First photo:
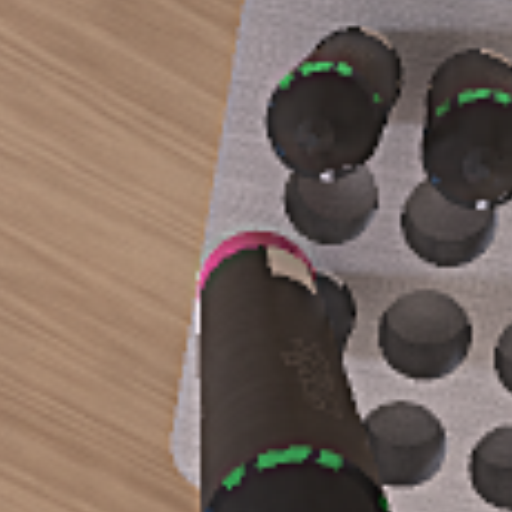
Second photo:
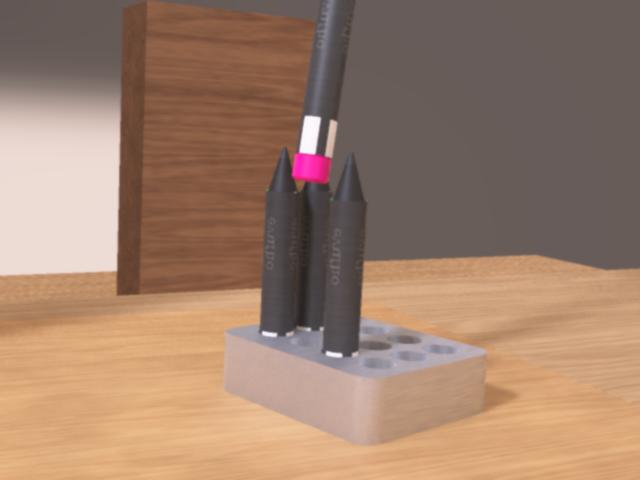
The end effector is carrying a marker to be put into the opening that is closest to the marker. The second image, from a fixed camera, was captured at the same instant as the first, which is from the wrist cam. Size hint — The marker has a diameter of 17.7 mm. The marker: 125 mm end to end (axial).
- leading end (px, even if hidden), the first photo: (257, 287)
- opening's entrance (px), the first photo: (330, 198)
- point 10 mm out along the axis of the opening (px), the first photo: (327, 206)
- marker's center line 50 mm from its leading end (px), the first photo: (271, 379)
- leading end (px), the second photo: (309, 180)
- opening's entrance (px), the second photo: (307, 341)
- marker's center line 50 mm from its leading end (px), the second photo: (325, 79)
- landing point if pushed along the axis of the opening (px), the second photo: (301, 343)
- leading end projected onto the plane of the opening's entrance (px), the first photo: (304, 200)
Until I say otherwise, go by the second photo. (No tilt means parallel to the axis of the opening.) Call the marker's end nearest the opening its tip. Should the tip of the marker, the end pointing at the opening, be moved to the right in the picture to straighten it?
Yes
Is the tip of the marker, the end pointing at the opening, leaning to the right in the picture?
No
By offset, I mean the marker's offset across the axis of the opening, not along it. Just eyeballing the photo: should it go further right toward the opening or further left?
It should go further right.
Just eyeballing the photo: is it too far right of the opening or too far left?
It's too far left.
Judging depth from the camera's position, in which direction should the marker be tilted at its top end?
Toward the camera's position
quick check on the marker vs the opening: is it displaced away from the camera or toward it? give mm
toward the camera, 4 mm
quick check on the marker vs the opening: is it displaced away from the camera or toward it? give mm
toward the camera, 4 mm
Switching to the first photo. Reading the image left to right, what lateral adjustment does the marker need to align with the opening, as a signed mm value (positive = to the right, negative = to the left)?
+5 mm
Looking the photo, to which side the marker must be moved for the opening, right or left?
Right
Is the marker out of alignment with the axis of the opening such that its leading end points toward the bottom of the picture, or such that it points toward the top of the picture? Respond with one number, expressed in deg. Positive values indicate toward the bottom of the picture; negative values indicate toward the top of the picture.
-1
